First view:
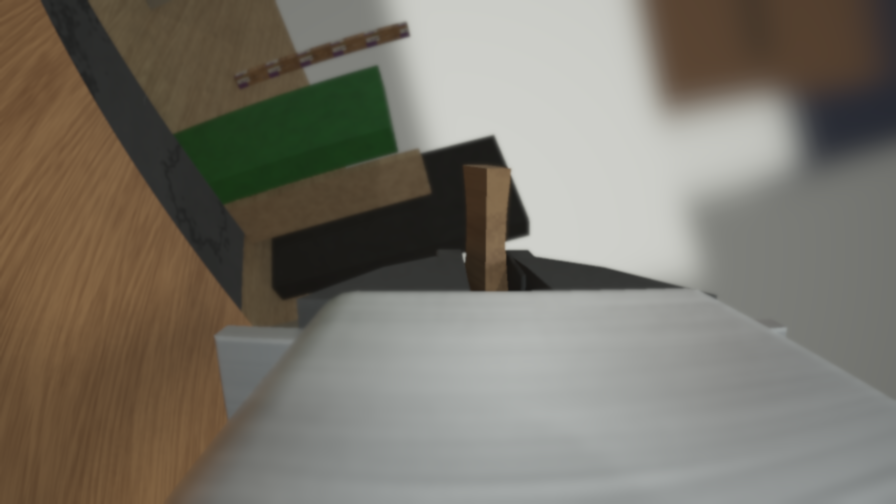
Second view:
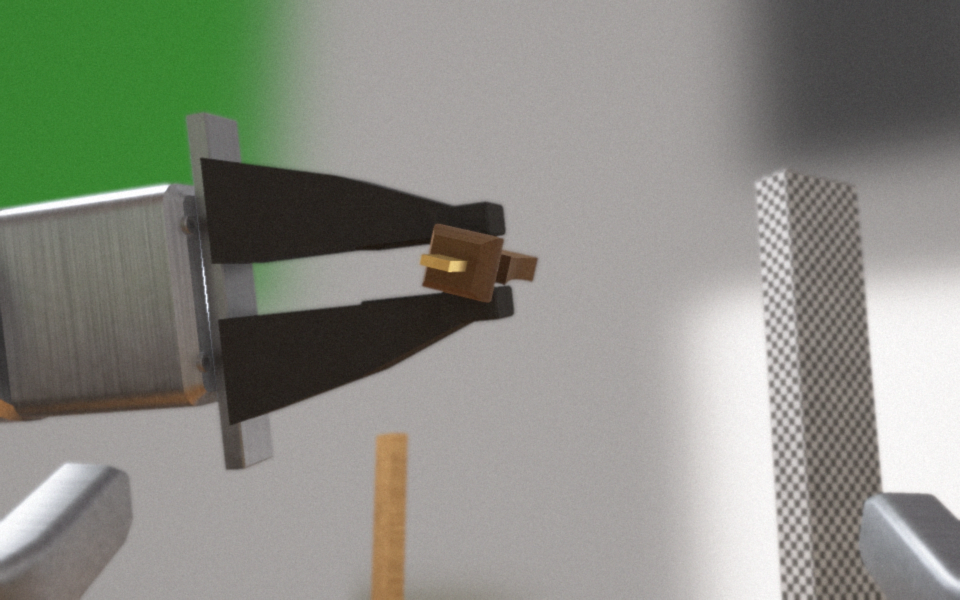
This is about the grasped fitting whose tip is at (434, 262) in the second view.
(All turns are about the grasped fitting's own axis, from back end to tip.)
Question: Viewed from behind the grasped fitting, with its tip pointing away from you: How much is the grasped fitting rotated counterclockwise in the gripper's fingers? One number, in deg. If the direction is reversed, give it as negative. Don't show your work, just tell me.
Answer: 18.9
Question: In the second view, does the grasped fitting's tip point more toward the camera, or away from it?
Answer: Toward
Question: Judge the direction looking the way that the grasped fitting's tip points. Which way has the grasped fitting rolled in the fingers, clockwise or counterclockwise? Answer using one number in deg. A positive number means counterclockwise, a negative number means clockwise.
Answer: 18.9
